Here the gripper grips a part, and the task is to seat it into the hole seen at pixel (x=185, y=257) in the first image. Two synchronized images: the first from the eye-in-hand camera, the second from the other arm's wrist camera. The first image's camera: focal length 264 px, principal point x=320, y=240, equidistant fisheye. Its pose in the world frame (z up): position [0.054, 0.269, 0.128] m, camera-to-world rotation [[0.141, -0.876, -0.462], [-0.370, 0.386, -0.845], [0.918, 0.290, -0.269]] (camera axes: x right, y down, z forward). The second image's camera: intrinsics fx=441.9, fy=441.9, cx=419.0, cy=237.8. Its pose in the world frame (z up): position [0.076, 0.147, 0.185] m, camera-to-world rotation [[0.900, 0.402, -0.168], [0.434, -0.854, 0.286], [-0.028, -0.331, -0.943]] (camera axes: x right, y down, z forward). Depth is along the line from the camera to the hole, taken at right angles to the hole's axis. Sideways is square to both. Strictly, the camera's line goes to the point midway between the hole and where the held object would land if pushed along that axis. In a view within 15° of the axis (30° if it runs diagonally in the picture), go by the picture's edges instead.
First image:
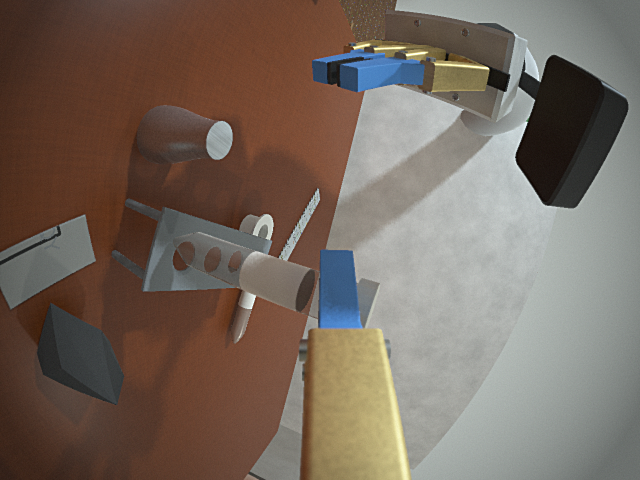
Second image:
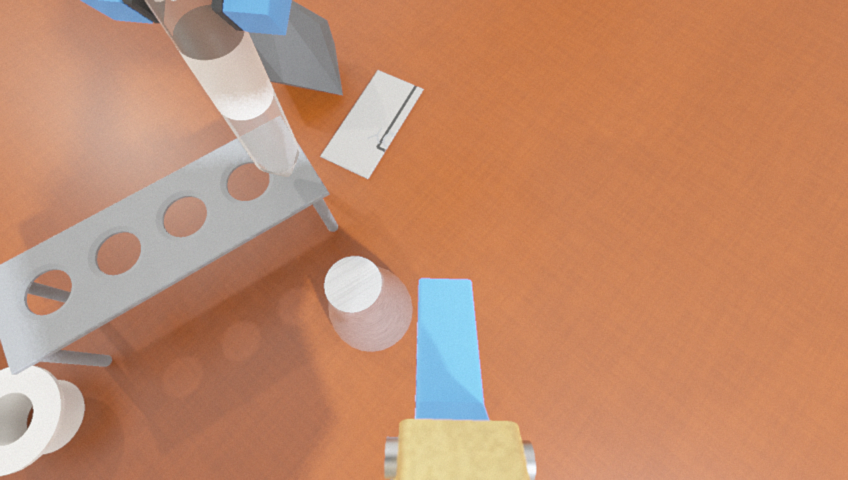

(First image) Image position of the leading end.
x=175, y=241
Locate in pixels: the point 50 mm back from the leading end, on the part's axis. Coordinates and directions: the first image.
x=255, y=273
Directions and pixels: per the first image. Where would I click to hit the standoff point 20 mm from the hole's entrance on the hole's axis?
x=211, y=269
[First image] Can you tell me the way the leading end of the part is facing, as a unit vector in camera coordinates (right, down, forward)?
[-0.92, -0.25, 0.31]
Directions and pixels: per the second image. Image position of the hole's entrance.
x=246, y=179
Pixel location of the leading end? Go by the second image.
x=286, y=172
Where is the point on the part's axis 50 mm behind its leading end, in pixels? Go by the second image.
x=241, y=90
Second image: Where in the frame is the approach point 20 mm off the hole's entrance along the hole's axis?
x=224, y=154
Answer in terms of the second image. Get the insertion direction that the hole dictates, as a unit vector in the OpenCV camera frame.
[0.03, 0.33, 0.94]
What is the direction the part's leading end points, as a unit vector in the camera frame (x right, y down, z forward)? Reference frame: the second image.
[-0.03, 0.32, 0.95]
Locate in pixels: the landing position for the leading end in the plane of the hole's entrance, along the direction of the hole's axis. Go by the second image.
x=289, y=177
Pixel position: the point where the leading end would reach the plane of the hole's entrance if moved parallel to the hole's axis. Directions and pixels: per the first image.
x=170, y=238
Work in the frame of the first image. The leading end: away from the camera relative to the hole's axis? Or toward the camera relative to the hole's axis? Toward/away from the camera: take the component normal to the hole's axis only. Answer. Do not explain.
Toward
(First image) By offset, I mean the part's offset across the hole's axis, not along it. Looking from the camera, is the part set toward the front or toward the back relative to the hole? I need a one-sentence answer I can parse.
It is set toward the front.
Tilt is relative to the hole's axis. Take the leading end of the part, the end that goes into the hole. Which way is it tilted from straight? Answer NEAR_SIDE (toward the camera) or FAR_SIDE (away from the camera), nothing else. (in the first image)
FAR_SIDE
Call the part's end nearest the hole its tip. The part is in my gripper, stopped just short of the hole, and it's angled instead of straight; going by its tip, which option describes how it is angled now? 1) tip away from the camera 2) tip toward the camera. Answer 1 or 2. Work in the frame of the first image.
1
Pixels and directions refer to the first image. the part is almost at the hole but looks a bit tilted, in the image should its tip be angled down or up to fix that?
its tip should be angled up.
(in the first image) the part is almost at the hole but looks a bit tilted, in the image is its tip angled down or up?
its tip is angled down.
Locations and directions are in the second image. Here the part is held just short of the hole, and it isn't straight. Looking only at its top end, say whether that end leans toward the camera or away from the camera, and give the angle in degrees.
Toward the camera, 2.3°
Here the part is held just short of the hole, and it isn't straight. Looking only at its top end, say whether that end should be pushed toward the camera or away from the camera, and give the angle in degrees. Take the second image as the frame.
Away from the camera, 2.3°
